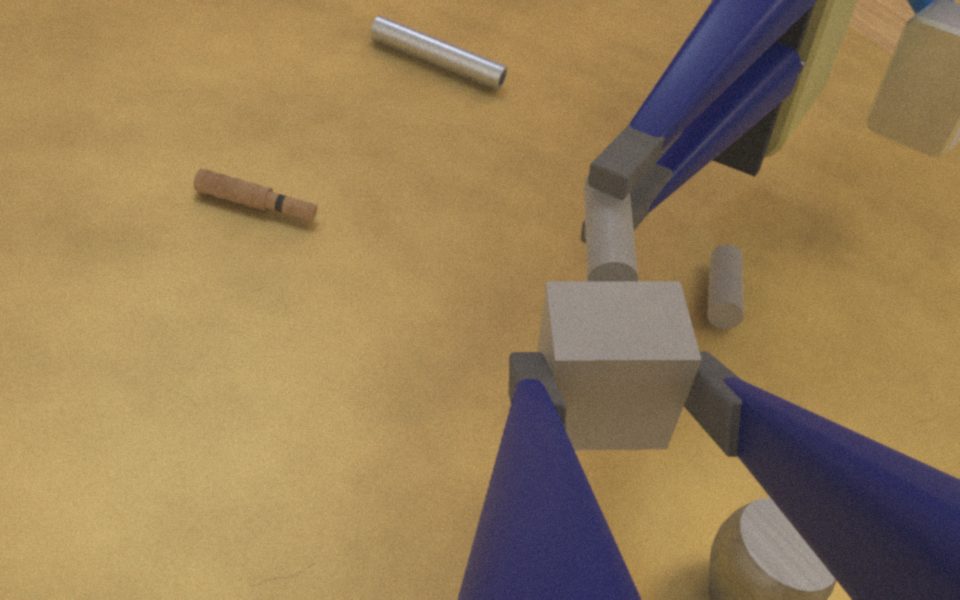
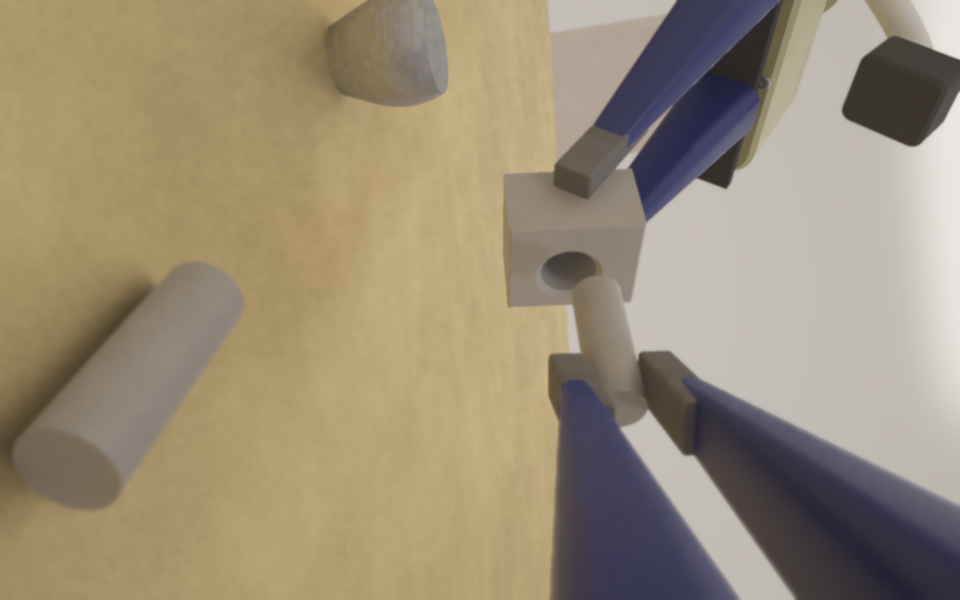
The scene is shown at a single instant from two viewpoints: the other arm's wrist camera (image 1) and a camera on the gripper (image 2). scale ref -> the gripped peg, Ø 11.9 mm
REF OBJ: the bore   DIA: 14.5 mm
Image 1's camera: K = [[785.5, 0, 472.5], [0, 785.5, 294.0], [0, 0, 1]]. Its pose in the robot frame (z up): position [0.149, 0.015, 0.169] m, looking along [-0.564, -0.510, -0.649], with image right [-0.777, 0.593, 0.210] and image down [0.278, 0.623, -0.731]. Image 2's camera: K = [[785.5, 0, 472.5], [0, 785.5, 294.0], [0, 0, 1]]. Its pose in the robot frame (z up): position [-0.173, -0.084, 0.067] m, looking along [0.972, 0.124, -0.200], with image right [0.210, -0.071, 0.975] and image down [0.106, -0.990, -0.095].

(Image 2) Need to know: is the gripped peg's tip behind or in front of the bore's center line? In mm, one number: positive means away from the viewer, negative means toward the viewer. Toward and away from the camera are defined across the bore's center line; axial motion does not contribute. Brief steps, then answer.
Image 2: tip at x=595, y=294, bore at x=569, y=275
Image 1: tip at x=612, y=280, bore at x=591, y=332
Let g be the gap along the axis, d the offset away from image 2's camera, and s the offset to the right in image 2
s ≈ 5.6 mm
In image 2 it looks 5.7 mm out along the axis: 0.73 g + 0.68 d - 0.01 s = 5.7
In image 1 it looks 6.8 mm across the axis (right is positive): -0.91 d + 0.42 s = 6.8
Solving: g = 12.4 mm, d = -4.9 mm
Answer: -4.9

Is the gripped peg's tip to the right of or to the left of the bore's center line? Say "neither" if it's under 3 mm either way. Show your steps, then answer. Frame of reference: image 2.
Tip at x=595, y=294, bore at x=569, y=275
Gap along the axis ≈ 12.3 mm
Pushed straight in, it lands at x=588, y=258
Its miss has a component of 22.4 px to the right
Scale that way ≈ 3.97 px/mm
Offset = 22.4 / 3.97 = 5.6 mm
Answer: right

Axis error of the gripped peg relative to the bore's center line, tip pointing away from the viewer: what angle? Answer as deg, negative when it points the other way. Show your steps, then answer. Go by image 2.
Tip at x=595, y=294
30 mm back along its center line: x=615, y=388
If it were straight, that would be at x=615, y=397
The difference has a component of 7.6 px toward the viewer
At about 2.65 px/mm, that's 7.6 / 2.65 = 2.9 mm
Its rear end leans asin(2.9 / 30) = 6° that way, so its tip points away from the viewer
Answer: 6
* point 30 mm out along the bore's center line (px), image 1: x=577, y=242
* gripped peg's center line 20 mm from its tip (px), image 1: x=608, y=223
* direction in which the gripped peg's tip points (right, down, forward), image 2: [-0.02, -0.67, 0.74]
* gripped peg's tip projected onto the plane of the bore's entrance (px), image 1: x=620, y=319

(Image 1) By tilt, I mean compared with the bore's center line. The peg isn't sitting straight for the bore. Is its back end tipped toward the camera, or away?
Away

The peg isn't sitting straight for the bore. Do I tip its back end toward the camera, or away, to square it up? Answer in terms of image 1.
Toward

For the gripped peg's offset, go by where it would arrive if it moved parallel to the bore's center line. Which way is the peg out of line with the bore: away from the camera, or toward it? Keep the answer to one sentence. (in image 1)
It is out of line toward the camera.
